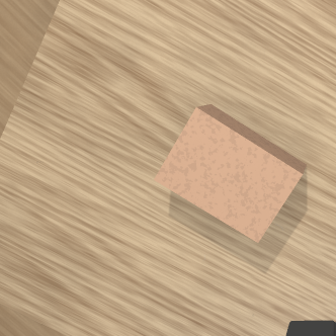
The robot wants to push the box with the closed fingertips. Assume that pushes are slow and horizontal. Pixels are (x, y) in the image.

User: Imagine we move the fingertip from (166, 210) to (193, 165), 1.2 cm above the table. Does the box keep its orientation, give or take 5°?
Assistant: No.
